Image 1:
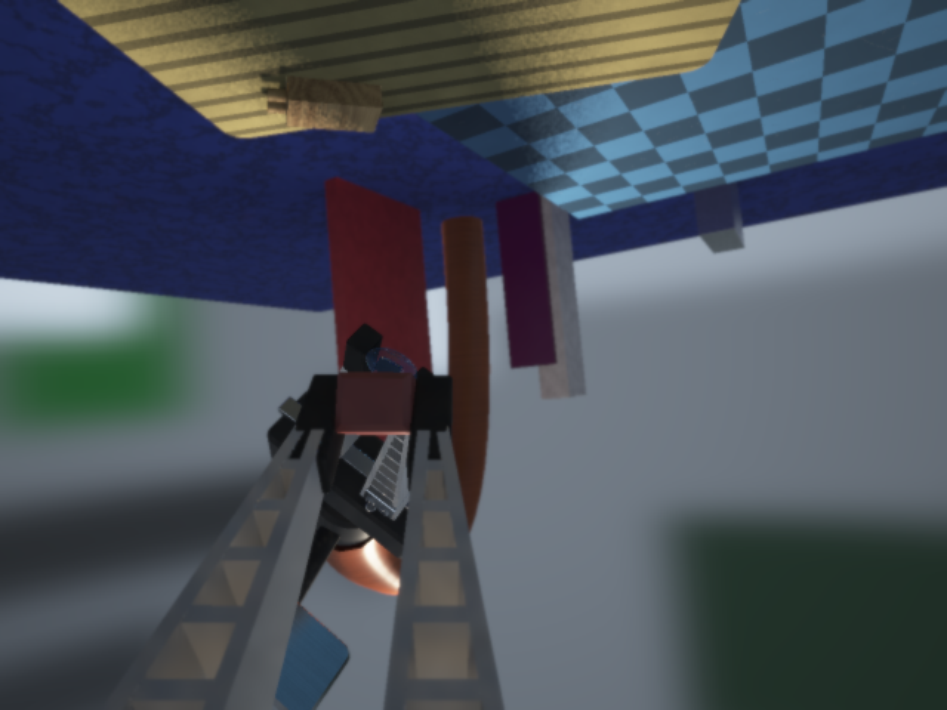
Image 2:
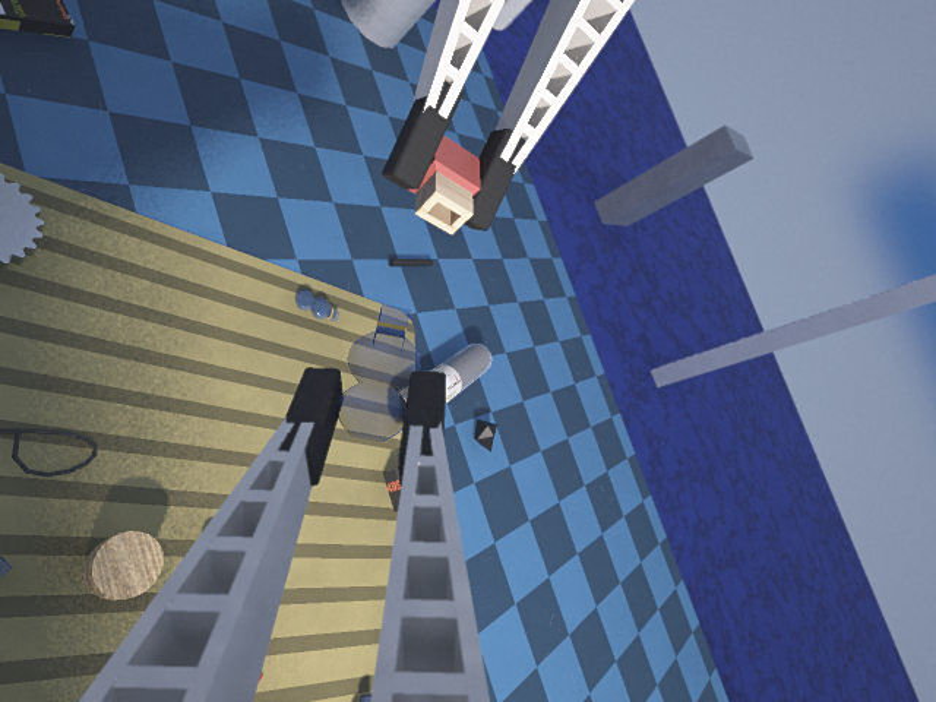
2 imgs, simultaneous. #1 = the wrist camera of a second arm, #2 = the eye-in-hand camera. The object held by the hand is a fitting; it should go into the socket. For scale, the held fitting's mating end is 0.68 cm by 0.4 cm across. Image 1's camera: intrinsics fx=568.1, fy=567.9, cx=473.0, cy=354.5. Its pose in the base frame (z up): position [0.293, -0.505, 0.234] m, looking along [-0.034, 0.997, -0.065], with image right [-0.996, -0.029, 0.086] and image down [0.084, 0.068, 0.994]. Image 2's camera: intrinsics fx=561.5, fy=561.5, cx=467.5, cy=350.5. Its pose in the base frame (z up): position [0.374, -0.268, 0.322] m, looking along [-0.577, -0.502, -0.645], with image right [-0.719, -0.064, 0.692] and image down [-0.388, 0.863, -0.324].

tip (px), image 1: (386, 369)
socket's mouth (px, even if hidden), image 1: (388, 411)
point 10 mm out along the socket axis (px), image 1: (393, 414)
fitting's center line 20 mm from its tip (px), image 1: (393, 366)
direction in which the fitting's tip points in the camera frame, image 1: [0.05, 0.02, -1.00]
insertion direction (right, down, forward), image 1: [0.02, -0.18, -0.98]
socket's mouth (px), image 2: (444, 215)
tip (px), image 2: (395, 310)
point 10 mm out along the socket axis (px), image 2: (443, 243)
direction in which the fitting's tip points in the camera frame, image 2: [0.14, -0.88, 0.45]
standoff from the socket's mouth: 24 mm
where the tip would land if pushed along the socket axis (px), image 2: (401, 239)
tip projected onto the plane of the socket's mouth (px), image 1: (373, 353)
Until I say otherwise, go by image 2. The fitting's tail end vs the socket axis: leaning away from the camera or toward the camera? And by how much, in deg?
8.8° away
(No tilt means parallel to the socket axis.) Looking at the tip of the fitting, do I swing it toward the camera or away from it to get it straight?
Away
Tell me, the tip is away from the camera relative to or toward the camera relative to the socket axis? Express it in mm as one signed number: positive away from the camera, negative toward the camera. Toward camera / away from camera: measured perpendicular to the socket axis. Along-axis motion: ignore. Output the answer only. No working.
+10
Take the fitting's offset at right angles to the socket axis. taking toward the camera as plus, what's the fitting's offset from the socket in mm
-10 mm
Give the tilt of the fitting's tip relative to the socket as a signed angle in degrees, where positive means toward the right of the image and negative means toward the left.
+7.7°
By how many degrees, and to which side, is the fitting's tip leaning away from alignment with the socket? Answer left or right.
7.7 degrees, right
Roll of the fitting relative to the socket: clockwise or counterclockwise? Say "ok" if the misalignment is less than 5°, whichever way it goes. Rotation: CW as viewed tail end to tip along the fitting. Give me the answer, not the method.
counterclockwise
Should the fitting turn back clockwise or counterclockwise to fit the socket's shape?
clockwise
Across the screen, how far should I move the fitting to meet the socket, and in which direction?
11 mm to the right
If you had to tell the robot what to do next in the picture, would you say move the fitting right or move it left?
I'd say move it right.
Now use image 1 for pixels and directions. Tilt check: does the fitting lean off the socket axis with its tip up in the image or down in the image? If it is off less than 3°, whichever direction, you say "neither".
down
